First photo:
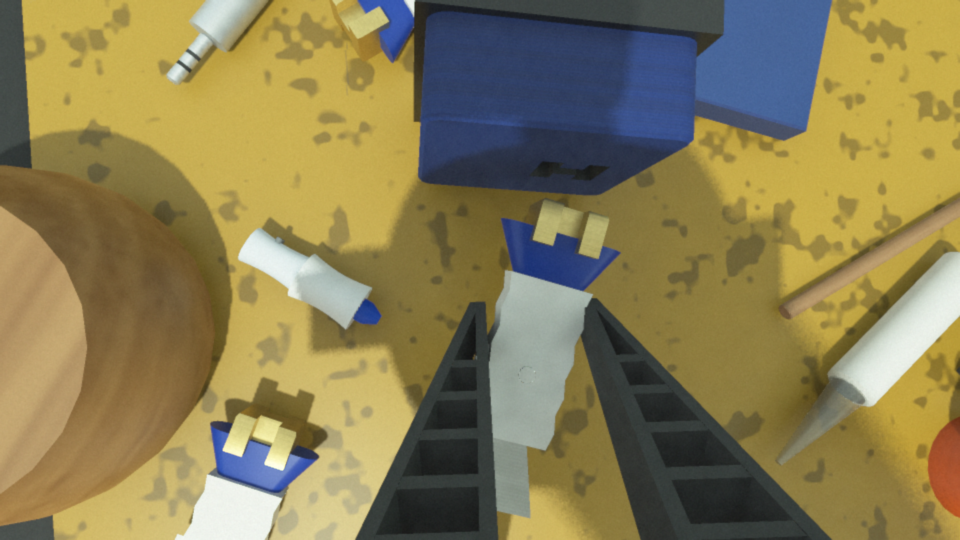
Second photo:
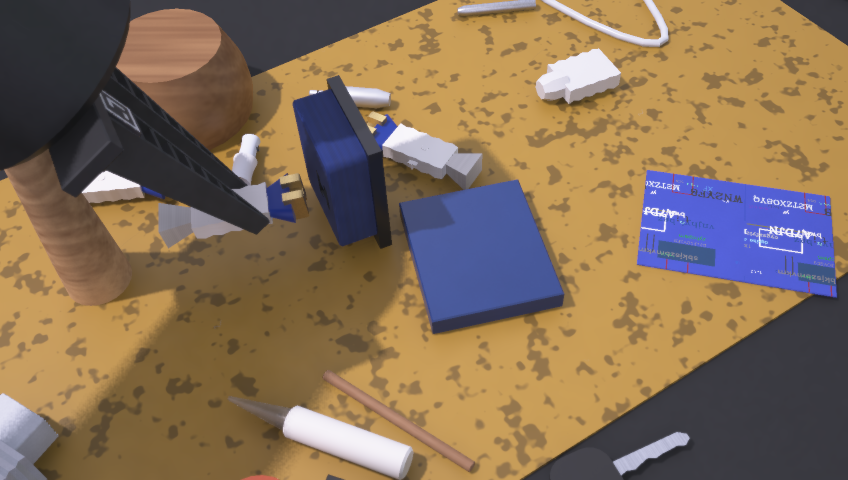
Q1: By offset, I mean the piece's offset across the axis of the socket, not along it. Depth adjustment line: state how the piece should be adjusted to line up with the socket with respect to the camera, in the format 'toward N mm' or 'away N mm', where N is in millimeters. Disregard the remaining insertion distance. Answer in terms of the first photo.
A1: away 2 mm

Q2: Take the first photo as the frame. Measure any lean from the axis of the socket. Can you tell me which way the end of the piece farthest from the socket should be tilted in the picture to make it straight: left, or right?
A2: Right

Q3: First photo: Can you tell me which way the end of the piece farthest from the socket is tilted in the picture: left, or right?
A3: Left

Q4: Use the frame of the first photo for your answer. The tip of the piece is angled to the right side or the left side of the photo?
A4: It is angled to the right side.
